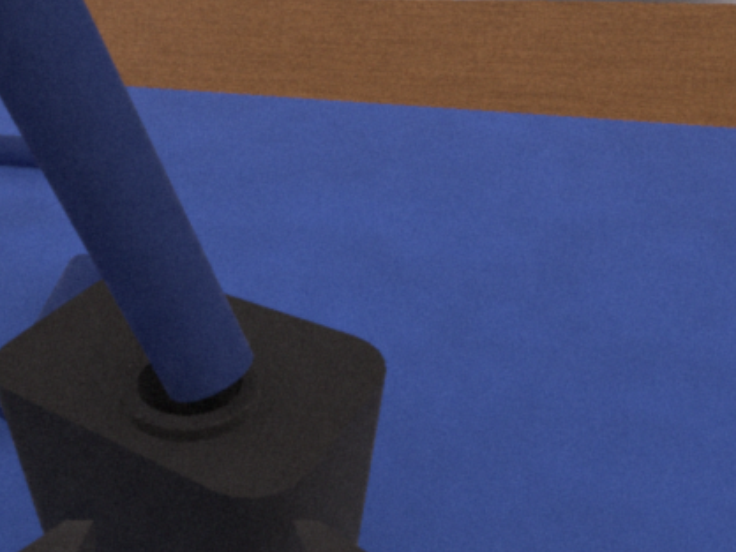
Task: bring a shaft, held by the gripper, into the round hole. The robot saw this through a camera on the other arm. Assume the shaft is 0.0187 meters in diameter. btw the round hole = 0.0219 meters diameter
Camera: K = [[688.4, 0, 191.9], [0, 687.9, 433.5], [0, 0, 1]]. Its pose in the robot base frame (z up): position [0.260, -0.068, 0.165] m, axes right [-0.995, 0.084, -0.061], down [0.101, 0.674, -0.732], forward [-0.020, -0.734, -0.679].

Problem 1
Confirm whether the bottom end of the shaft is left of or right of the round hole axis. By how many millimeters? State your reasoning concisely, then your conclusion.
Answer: Lower end at (209, 373), round hole at (189, 380)
Gap along the axis ≈ 4.0 mm
Pushed straight in, it lands at (210, 388)
Its miss has a component of 21.0 px right
Scale that way ≈ 4.88 px/mm
Offset = 21.0 / 4.88 = 4.3 mm
=> 4.3 mm right

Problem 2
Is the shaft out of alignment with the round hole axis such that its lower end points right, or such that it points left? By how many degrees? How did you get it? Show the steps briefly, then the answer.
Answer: Lower end at (209, 373)
50 mm back along its center line: (82, 128)
If it were straight, that would be at (195, 109)
The difference has a component of 118.3 px left
At about 6.34 px/mm, that's 118.3 / 6.34 = 18.7 mm
Its top leans asin(18.7 / 50) = 22° that way, so its lower end points right
=> 22° right

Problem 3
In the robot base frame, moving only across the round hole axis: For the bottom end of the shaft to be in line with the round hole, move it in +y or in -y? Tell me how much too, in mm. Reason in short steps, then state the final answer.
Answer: Move right ≈ -4.3 mm, along [-1.00, 0.05, 0.00]
Move away from the camera ≈ 3.0 mm, along [-0.05, -1.00, 0.00]
y: -4.3 × 0.05 + 3.0 × -1.0 = -3.2 mm
=> 3.2 mm -y

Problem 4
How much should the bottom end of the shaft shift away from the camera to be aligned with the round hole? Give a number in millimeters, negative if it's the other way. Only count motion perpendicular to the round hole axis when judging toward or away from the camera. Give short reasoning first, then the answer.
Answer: Lower end at (209, 373), round hole at (189, 380)
Gap along the axis ≈ 4.0 mm
Pushed straight in, it lands at (210, 388)
Its miss has a component of 9.3 px toward the camera
Scale that way ≈ 3.06 px/mm
Offset = 9.3 / 3.06 = 3.0 mm
=> 3.0

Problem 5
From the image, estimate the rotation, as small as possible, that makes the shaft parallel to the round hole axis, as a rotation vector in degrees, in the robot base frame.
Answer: [-12, -21, 0]

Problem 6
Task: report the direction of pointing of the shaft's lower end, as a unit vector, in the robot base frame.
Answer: [-0.36, 0.21, -0.91]

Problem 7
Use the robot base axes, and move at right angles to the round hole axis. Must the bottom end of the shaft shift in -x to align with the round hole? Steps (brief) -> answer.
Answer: Move right ≈ -4.3 mm, along [-1.00, 0.05, 0.00]
Move away from the camera ≈ 3.0 mm, along [-0.05, -1.00, 0.00]
x: -4.3 × -1.0 + 3.0 × -0.05 = 4.1 mm
=> No

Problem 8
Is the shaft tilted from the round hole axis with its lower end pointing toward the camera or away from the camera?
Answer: Toward

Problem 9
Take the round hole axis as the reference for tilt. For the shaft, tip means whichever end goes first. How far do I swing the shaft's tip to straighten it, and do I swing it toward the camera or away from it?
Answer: 12°, away from the camera
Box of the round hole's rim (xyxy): [136, 349, 242, 415]
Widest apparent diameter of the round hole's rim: 106 px
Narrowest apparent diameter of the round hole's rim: 66 px
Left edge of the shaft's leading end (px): (168, 391)
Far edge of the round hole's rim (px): (187, 349)
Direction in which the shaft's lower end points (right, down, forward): [0.43, 0.77, 0.47]
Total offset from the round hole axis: 5.3 mm
